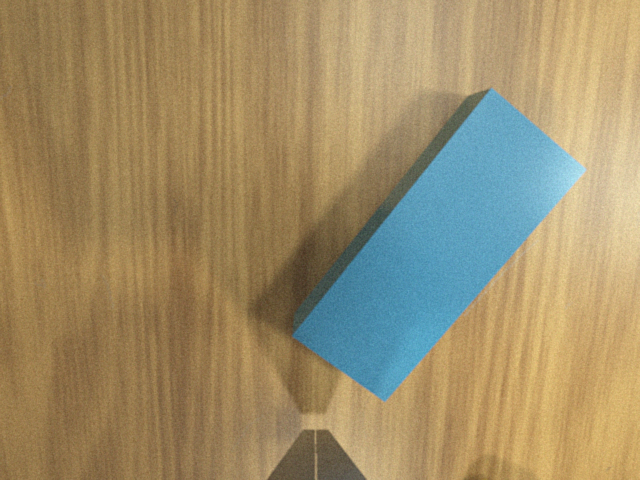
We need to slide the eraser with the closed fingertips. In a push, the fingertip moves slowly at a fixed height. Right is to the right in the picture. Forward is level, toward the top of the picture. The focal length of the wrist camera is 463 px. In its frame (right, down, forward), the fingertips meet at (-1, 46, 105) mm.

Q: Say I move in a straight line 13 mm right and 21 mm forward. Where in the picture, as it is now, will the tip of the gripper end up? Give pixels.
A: (374, 359)

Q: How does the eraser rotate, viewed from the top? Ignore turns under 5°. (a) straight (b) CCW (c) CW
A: a
